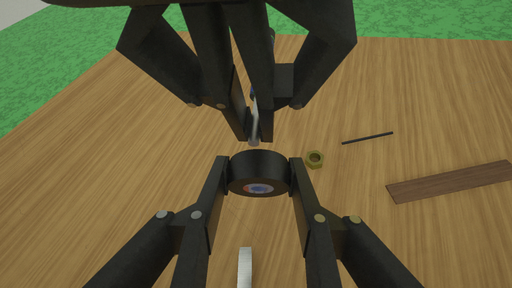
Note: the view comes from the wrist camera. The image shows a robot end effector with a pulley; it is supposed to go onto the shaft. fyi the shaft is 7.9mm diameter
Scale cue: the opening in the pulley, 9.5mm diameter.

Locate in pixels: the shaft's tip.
[253, 143]
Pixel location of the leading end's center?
[258, 162]
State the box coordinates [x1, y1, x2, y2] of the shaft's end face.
[247, 140, 259, 146]
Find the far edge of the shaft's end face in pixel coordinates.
[253, 146]
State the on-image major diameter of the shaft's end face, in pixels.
12 px
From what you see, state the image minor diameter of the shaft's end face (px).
6 px
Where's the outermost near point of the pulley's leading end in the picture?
[261, 148]
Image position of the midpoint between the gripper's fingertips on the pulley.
[258, 168]
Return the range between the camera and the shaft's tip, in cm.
14.3 cm
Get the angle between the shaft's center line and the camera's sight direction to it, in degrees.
59°
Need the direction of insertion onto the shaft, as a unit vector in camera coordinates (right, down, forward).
[0.10, -0.85, 0.51]
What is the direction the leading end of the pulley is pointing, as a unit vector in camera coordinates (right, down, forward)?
[0.03, -0.86, 0.50]
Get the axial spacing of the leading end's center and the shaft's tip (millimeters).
10.5 mm
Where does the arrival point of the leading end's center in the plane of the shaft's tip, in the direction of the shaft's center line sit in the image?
[260, 148]
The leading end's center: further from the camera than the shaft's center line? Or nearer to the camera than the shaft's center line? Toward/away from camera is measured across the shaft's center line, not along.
further
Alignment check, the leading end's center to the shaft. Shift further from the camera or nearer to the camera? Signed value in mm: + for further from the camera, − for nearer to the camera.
-5.9
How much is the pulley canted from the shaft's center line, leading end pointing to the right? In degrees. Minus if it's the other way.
-4
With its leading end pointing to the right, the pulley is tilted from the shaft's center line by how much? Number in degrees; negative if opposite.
-4
